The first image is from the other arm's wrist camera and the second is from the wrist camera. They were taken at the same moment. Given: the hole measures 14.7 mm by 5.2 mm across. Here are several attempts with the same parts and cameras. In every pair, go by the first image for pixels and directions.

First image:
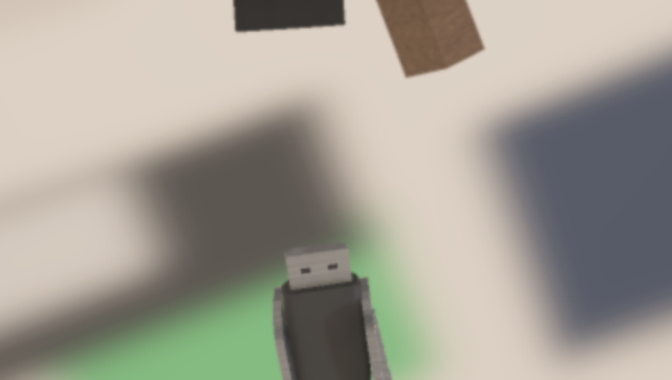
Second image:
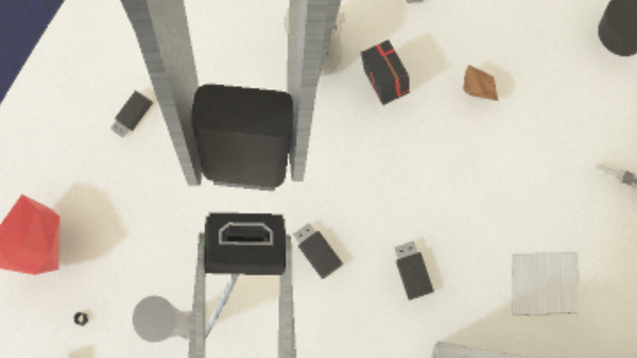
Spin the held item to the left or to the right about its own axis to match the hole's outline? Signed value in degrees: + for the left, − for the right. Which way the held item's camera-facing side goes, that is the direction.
5
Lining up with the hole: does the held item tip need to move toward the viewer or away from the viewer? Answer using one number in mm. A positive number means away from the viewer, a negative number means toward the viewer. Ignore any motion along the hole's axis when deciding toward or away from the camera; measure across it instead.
0.1
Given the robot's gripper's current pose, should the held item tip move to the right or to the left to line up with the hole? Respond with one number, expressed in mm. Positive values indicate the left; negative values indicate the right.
1.6
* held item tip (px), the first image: [315, 248]
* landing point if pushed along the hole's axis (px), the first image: [298, 27]

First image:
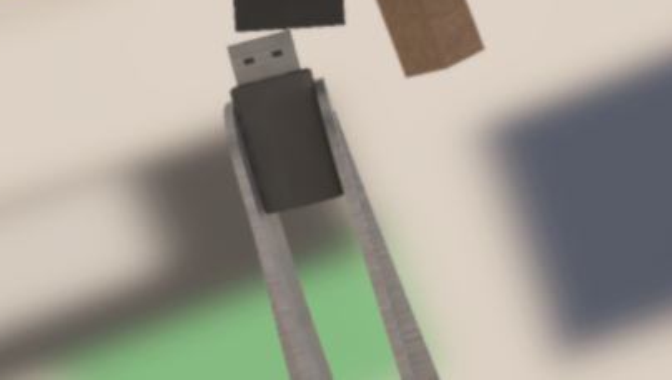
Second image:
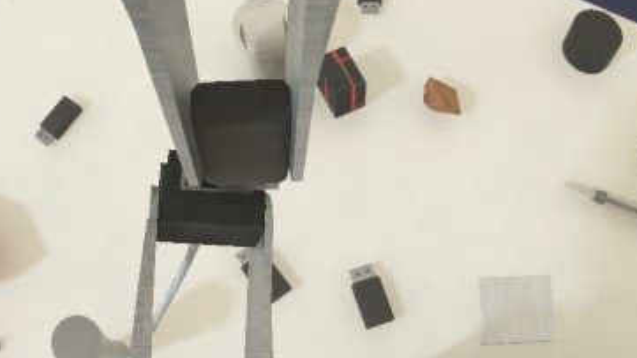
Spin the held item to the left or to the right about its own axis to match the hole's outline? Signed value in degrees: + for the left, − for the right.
-2
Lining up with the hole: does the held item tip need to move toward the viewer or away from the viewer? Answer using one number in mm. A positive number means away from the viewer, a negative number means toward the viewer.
0.8
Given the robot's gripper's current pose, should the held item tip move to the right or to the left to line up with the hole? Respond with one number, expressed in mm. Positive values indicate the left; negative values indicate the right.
-7.1
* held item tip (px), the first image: [258, 37]
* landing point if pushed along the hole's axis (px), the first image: [258, 30]

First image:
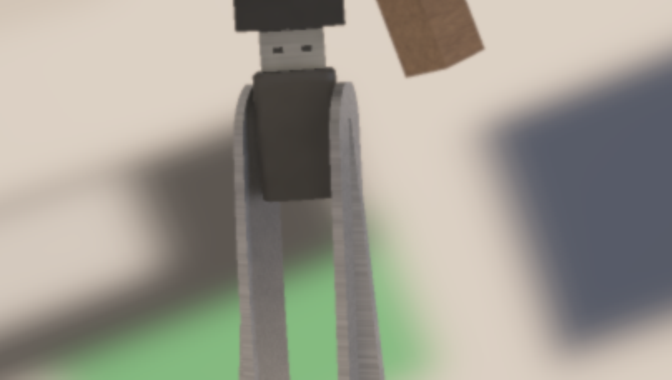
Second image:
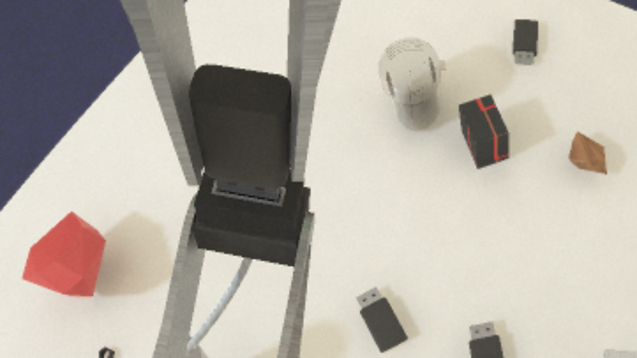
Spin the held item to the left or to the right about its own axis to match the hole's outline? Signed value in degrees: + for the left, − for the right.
0
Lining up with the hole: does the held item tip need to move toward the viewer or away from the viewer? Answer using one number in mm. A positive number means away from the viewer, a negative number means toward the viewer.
0.0
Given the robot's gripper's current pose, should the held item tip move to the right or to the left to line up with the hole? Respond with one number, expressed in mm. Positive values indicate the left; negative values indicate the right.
0.0
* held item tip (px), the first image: [291, 29]
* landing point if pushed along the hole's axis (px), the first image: [291, 28]
